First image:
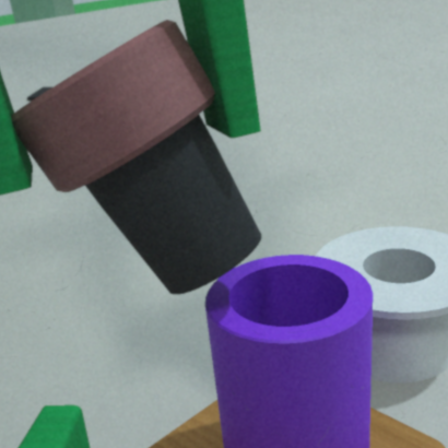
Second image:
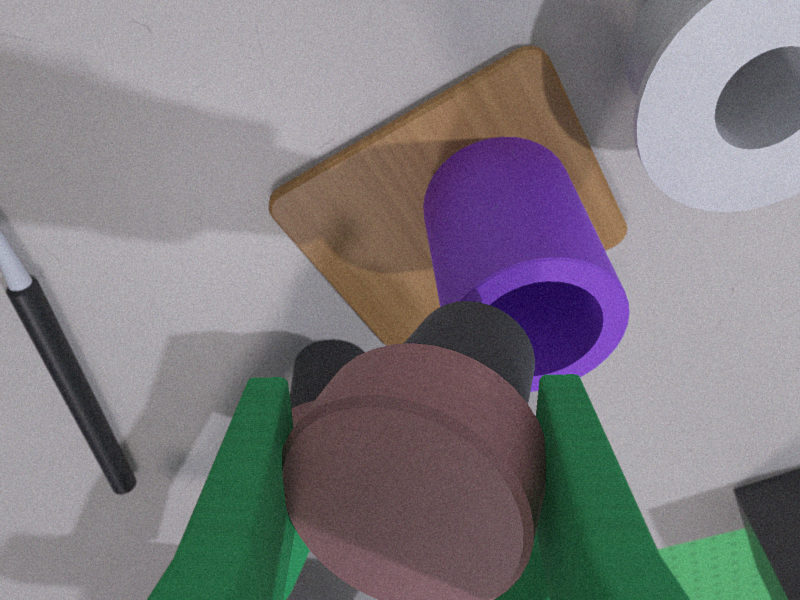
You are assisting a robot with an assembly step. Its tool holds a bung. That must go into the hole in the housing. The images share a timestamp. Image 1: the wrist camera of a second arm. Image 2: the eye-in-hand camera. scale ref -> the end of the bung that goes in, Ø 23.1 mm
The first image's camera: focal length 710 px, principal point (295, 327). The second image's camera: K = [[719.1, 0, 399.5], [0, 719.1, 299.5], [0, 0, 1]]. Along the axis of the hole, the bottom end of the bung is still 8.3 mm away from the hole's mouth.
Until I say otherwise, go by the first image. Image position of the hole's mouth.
(288, 293)

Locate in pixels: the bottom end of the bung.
(214, 262)

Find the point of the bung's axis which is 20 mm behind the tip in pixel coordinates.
(155, 169)

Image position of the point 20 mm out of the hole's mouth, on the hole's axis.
(283, 198)

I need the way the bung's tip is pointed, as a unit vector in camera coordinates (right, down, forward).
[0.48, 0.78, 0.40]

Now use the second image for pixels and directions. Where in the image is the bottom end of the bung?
(473, 356)

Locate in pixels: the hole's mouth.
(538, 331)

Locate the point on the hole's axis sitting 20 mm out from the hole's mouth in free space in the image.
(566, 418)

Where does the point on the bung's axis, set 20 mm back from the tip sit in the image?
(440, 424)

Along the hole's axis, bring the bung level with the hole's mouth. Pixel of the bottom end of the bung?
(465, 323)

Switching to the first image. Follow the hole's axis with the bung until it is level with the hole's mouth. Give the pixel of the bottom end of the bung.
(219, 299)

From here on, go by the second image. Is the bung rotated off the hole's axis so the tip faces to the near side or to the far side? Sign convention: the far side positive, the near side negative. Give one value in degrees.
+21.1

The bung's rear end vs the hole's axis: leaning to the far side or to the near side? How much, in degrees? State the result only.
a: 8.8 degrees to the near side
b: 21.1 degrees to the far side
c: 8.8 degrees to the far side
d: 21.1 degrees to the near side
d

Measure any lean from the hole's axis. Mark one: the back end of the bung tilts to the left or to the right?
left

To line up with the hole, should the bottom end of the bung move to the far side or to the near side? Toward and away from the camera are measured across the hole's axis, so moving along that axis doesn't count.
Far side

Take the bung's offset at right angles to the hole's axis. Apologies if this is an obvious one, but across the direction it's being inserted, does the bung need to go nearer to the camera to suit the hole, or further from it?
further

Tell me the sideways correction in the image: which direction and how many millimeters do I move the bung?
Right, 12 mm

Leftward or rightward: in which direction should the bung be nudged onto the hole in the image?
Rightward
